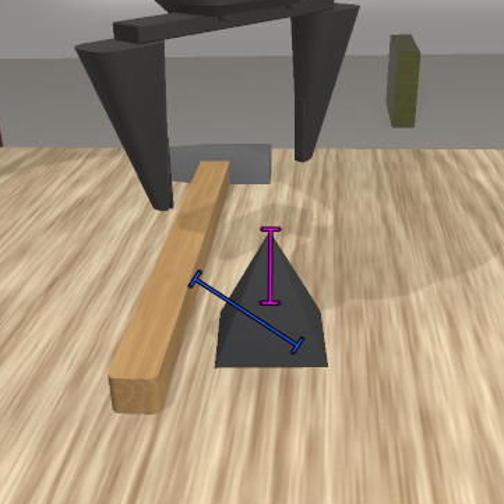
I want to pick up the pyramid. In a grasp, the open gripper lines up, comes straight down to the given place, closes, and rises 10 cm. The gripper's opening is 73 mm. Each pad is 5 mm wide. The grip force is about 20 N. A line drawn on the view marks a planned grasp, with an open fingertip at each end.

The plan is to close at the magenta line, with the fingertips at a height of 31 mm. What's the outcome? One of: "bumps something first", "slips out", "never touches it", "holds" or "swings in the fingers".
holds
